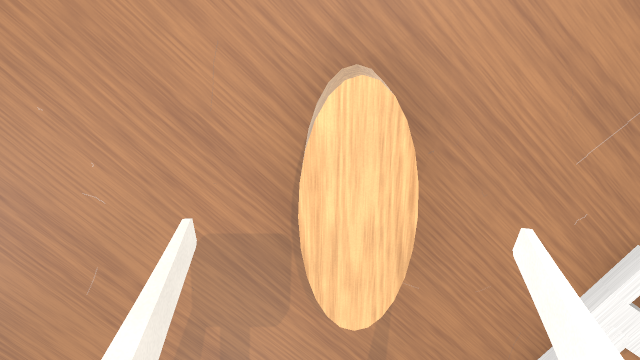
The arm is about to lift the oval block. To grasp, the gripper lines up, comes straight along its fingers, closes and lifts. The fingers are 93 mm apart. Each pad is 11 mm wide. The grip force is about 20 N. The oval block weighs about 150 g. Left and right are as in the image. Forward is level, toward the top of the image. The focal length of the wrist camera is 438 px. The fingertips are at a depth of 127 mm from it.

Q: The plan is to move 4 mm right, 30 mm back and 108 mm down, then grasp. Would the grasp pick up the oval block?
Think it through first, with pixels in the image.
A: Open fingertips: (263, 185) and (434, 190)
Their height above the table: 11 mm
Way in: clear.
The fingers overlap it by 30 mm from their tips.
Width at the pads: 57 mm
Once gripped, the pads press on it head-on.
Weight: about 150 g
Center of mass: (355, 201)
The pads can hold that.
Answer: Yes

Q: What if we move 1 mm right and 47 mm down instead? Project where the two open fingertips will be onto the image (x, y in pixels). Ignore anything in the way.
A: (232, 173) and (472, 180)

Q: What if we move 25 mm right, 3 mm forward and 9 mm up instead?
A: (276, 234) and (625, 244)
